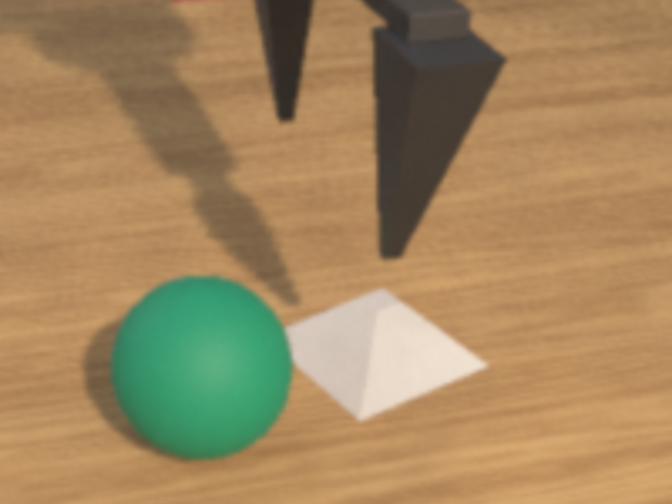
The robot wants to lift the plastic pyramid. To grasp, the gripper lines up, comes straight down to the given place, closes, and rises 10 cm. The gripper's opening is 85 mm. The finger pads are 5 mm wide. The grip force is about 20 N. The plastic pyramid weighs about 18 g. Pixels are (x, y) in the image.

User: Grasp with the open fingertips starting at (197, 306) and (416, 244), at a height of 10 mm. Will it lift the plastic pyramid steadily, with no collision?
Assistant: No.
